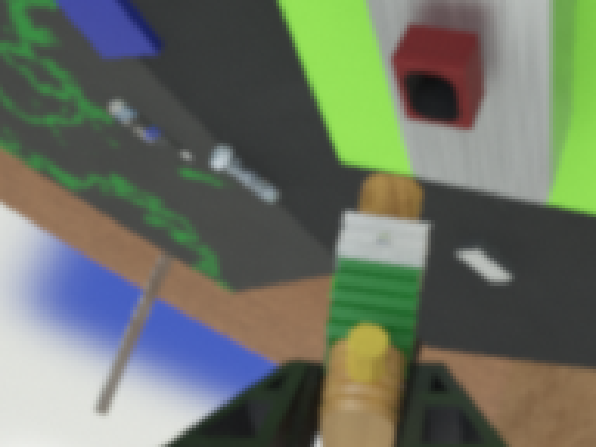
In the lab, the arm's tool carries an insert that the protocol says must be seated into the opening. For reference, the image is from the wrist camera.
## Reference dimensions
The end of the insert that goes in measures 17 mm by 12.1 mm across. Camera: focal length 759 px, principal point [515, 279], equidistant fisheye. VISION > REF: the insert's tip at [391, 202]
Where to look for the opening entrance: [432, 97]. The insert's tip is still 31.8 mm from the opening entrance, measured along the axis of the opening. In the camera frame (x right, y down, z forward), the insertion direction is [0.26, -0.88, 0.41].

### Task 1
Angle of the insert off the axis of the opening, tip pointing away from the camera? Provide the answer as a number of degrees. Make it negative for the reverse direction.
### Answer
19
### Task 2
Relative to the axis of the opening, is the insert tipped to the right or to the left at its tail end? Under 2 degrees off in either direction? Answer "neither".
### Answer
Right
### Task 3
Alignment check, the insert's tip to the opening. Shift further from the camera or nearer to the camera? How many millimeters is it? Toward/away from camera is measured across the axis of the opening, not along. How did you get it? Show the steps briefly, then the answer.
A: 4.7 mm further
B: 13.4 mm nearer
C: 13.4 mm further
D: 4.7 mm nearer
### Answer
Tip at [391, 202], opening at [432, 97]
Gap along the axis ≈ 31.8 mm
Pushed straight in, it lands at [438, 87]
Its miss has a component of 11.8 px nearer to the camera
Scale that way ≈ 2.5 px/mm
Offset = 11.8 / 2.5 = 4.7 mm
So: A
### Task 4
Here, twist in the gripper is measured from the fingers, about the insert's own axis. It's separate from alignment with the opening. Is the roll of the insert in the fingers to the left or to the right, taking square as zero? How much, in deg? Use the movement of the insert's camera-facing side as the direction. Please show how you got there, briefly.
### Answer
Across its tip, its midline runs from [363, 198] to [418, 206]
Square in the fingers, that would run from [364, 202] to [418, 202]
So it's rolled about 12° to the right
So: Right, 12 degrees
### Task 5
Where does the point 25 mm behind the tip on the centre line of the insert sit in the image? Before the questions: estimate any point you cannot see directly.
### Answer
[376, 296]
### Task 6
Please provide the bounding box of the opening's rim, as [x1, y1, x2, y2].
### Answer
[402, 70, 460, 122]
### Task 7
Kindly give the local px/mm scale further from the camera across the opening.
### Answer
2.4
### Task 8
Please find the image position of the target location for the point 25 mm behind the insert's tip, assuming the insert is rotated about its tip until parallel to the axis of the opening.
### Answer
[349, 309]
